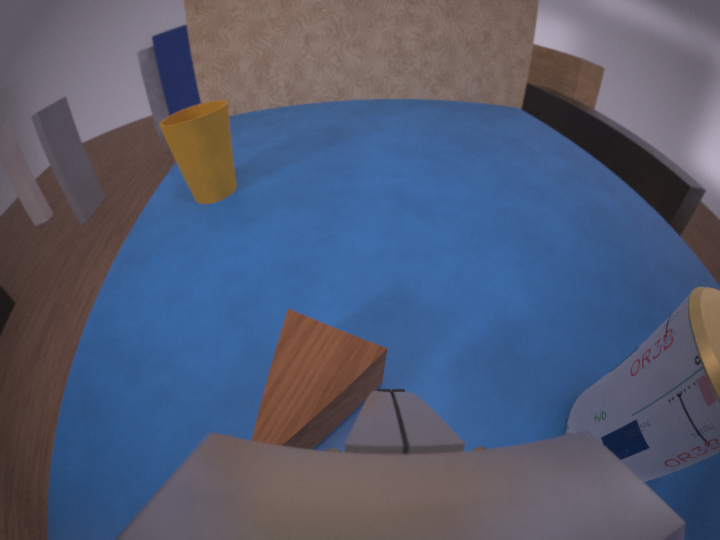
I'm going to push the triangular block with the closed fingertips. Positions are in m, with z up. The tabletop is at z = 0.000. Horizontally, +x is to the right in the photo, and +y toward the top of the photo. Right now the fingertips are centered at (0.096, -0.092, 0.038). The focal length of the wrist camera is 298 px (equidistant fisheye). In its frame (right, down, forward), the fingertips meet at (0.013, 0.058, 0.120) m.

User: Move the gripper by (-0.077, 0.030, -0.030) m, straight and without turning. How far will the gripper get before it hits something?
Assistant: About 0.012 m

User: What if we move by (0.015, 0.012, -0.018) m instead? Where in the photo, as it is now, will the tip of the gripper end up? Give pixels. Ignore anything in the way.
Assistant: (415, 390)

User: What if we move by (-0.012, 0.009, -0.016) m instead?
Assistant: (361, 395)

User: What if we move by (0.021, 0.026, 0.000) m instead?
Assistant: (429, 350)

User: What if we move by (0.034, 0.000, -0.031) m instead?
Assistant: (448, 416)
